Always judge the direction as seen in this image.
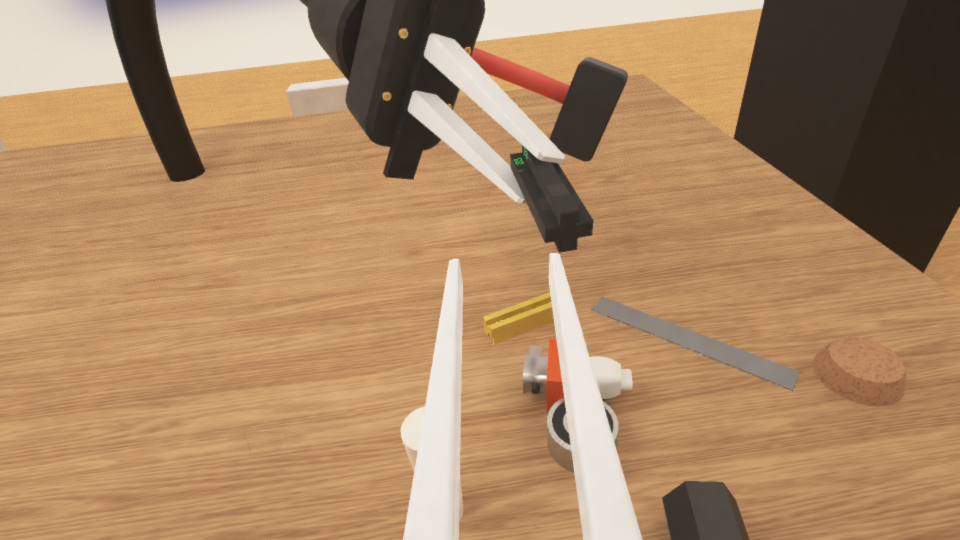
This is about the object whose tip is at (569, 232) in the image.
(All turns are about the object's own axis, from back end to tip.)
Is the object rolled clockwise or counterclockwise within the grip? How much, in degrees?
25 degrees counterclockwise
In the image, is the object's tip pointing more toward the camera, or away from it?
Toward
